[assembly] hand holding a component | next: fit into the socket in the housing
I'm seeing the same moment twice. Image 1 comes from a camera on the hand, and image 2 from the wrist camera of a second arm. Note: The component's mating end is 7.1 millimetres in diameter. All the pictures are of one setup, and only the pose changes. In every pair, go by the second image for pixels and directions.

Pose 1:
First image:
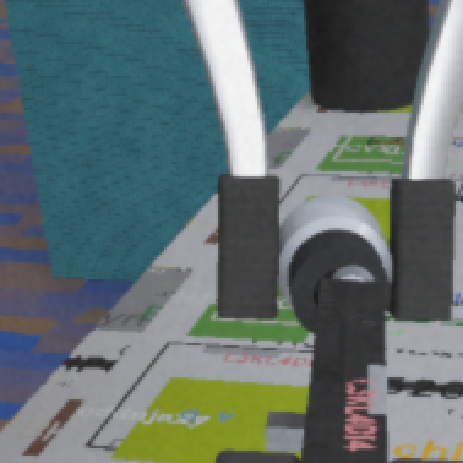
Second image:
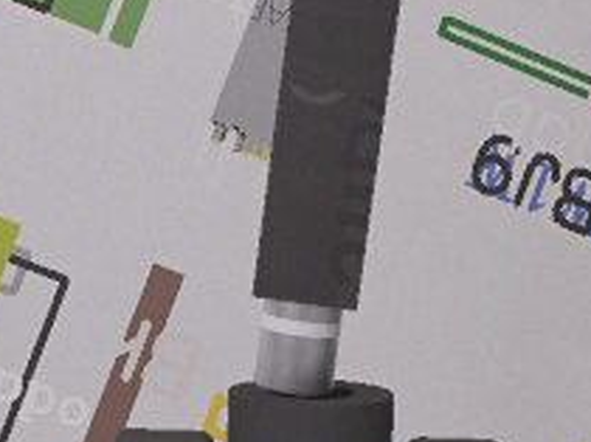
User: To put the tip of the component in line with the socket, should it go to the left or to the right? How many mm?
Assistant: 1.7 mm right

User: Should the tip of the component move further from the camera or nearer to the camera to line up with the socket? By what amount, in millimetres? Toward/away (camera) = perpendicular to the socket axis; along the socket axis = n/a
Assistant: 1.3 mm further
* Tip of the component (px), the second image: (292, 387)

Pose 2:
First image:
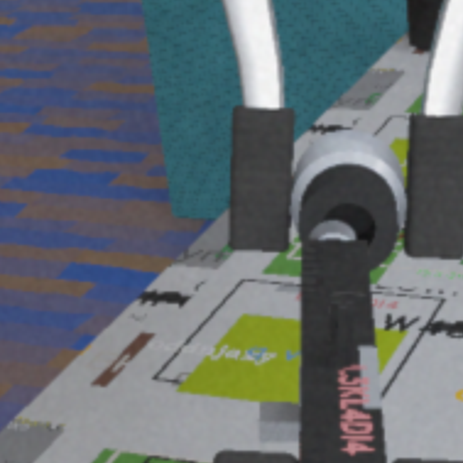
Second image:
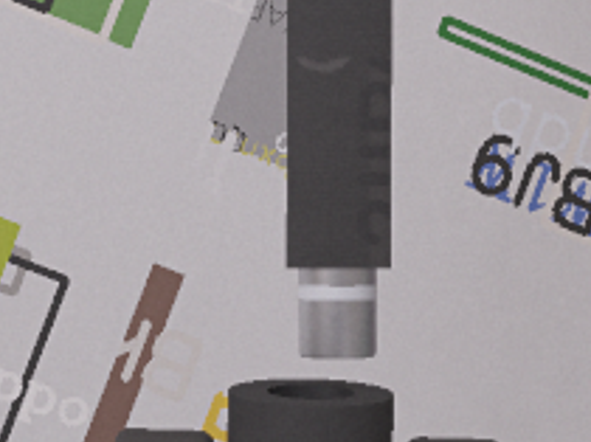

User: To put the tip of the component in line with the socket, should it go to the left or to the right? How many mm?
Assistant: 2.3 mm left

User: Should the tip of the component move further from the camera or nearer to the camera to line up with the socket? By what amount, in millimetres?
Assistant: 1.0 mm nearer
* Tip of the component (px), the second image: (337, 356)

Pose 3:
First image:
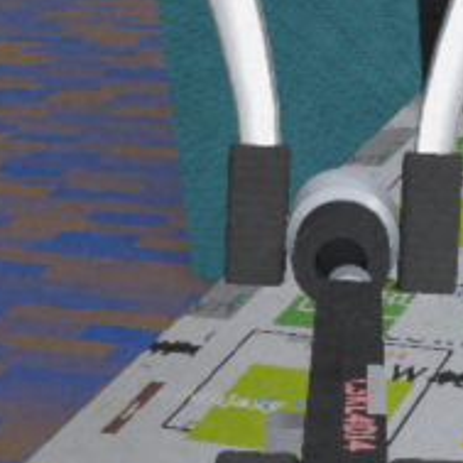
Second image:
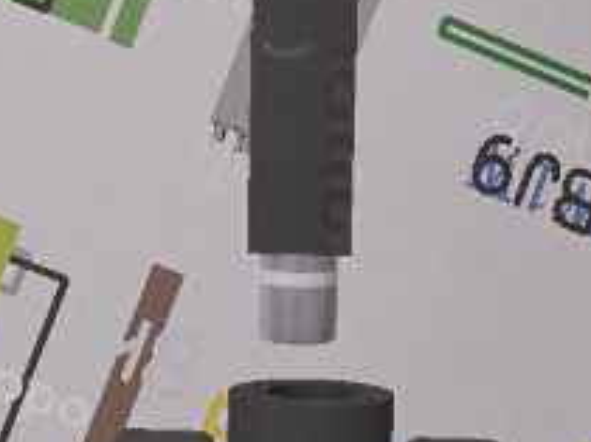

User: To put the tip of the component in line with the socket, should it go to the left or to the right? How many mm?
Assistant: 1.4 mm right

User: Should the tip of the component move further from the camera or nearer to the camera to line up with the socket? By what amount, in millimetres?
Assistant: 2.4 mm nearer
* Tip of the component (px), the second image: (297, 339)

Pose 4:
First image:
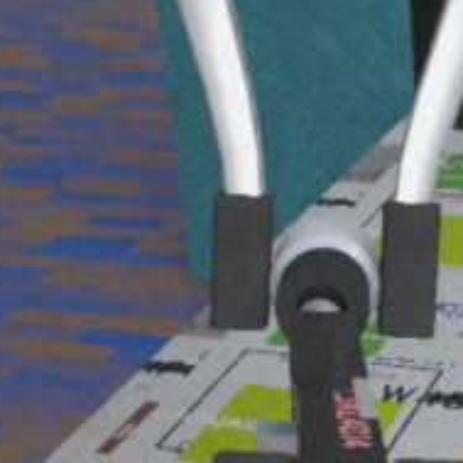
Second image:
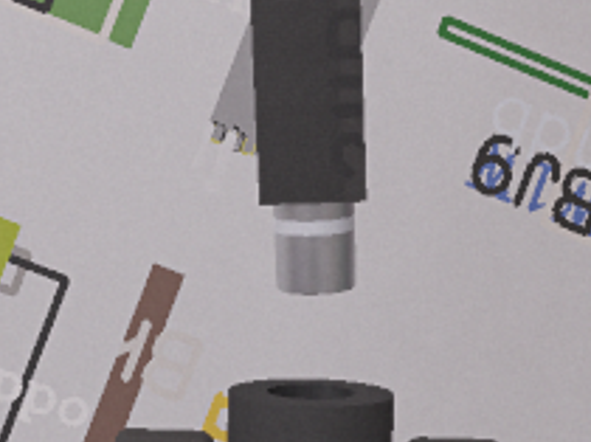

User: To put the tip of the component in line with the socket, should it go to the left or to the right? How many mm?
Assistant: 0.2 mm left

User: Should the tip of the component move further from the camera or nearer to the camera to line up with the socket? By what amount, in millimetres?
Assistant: 1.5 mm further
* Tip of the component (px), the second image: (316, 287)

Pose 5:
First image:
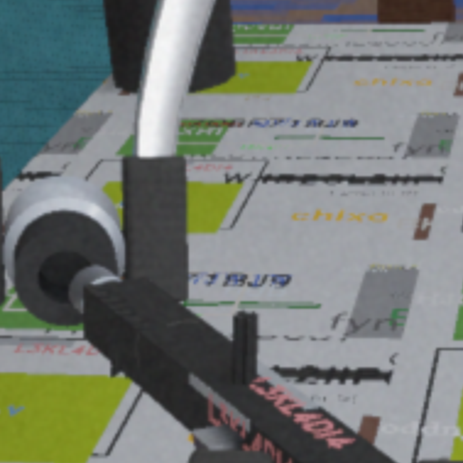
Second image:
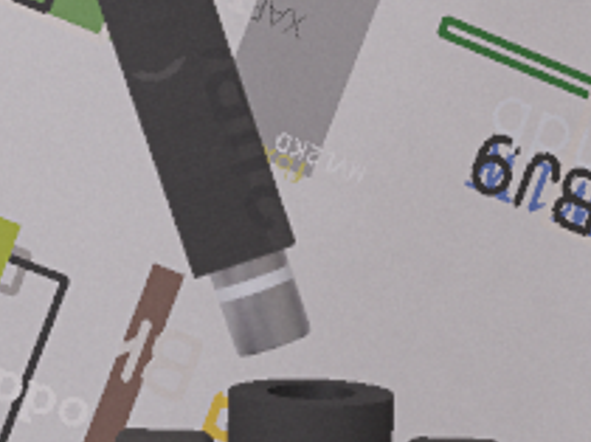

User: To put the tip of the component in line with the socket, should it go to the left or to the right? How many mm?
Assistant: 3.4 mm right

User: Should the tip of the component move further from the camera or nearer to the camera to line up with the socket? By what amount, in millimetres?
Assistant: 0.4 mm nearer
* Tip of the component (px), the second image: (275, 344)

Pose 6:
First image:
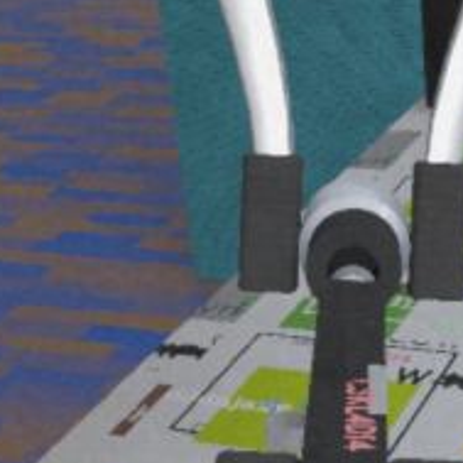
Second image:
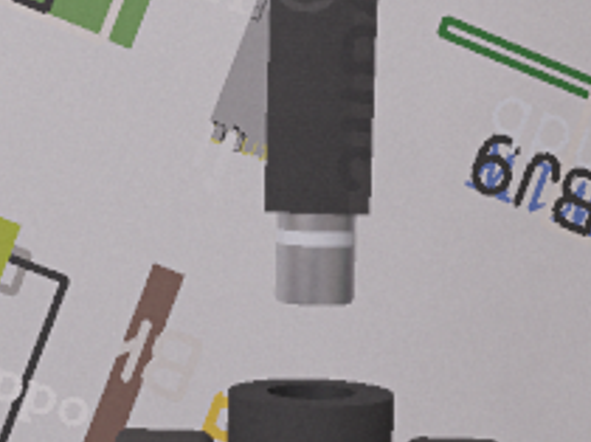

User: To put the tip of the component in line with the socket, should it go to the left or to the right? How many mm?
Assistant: 0.0 mm

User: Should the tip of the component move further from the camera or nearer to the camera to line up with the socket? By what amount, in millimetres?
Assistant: 0.0 mm
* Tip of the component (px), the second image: (314, 301)
